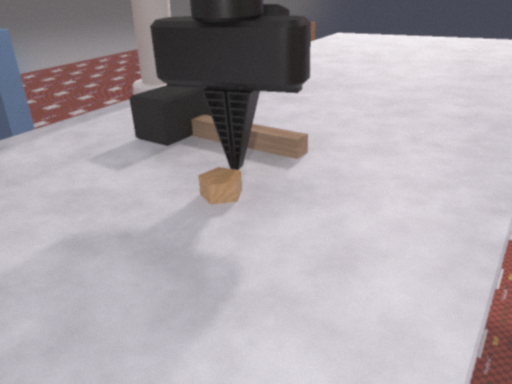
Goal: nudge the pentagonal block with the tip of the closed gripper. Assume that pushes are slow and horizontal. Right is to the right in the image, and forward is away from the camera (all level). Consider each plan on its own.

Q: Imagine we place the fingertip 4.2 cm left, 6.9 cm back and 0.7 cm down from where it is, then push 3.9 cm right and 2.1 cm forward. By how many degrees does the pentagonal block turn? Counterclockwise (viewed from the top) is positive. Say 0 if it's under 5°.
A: 47

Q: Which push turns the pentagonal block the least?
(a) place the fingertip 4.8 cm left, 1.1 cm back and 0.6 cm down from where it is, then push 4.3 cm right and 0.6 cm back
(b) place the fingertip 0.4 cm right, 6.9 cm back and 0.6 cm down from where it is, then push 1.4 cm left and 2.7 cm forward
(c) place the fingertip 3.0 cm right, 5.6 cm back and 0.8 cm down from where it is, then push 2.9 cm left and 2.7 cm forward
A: (b)

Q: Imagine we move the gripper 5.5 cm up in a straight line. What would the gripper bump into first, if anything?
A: Nothing

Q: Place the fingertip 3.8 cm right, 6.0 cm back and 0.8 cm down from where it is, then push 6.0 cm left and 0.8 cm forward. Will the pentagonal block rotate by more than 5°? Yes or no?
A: Yes

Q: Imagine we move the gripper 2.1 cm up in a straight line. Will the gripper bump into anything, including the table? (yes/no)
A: no

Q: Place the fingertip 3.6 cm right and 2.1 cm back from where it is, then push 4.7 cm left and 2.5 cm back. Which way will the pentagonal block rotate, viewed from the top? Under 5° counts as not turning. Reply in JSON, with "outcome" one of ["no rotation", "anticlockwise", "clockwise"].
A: {"outcome": "clockwise"}

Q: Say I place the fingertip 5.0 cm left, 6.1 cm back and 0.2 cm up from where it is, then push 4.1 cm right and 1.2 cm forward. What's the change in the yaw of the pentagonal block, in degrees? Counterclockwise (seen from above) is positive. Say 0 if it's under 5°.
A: 44

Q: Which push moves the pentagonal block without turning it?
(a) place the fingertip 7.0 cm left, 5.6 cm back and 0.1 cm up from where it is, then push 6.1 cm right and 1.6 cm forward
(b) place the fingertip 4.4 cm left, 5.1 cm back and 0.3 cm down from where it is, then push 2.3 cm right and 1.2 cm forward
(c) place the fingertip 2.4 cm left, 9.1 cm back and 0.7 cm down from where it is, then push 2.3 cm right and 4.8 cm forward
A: (b)
